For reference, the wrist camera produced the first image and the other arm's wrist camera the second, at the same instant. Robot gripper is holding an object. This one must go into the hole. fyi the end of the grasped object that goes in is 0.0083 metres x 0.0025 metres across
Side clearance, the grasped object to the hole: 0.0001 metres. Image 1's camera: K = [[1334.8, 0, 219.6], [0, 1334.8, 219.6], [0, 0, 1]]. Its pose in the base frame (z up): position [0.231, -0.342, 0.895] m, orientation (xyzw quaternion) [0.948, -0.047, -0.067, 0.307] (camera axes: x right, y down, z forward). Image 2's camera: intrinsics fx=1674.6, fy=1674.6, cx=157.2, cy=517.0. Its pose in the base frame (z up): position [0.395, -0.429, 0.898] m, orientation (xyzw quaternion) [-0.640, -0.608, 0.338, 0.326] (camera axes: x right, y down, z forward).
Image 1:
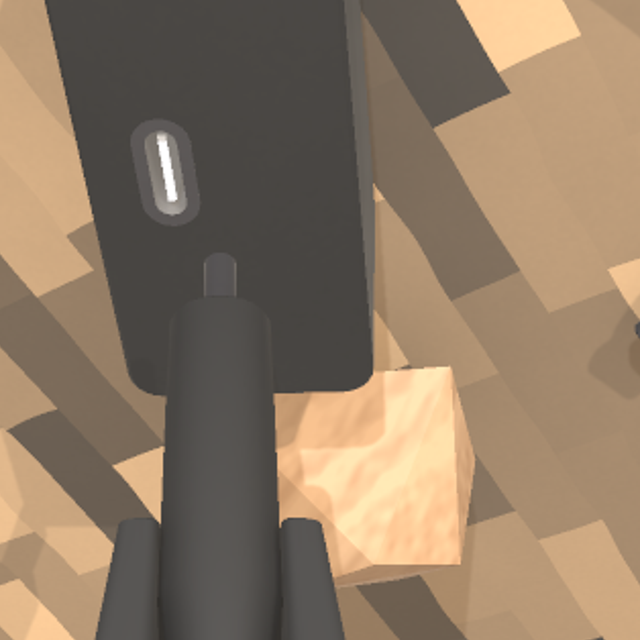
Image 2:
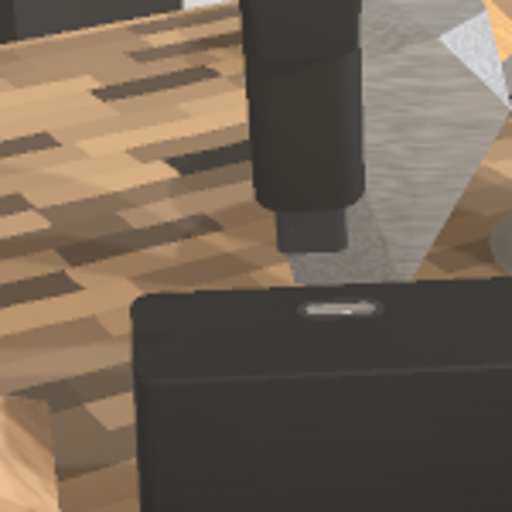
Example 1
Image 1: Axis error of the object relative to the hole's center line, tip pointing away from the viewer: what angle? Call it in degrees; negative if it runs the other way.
-2
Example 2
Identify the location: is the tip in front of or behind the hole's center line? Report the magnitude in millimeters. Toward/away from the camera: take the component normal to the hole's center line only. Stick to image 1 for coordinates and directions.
Behind, 2.5 mm
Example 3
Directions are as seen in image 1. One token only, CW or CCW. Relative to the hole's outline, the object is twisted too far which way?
CW
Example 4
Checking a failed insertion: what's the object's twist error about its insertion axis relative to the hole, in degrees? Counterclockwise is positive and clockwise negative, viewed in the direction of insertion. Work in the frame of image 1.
-7°
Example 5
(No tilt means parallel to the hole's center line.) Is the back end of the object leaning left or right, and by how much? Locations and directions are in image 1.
Right, 6°
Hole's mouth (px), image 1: (165, 173)
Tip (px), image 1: (220, 290)
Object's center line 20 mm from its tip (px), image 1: (220, 490)
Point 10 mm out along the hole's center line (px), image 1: (149, 245)
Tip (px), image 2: (312, 248)
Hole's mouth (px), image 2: (340, 308)
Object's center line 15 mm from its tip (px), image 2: (306, 131)
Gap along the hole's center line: 10.7 mm
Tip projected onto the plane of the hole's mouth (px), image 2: (311, 329)
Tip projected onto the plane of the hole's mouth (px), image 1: (232, 211)
